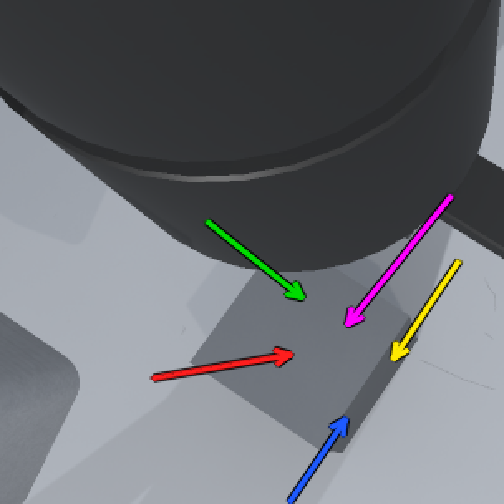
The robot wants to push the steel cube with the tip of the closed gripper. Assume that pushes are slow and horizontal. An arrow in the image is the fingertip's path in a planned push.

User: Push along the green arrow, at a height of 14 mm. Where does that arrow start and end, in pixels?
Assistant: From (207, 222) to (301, 297)

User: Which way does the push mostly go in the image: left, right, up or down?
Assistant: right

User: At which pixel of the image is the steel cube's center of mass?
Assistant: (314, 349)

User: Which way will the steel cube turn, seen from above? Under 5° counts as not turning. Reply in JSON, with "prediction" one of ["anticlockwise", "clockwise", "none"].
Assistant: {"prediction": "clockwise"}
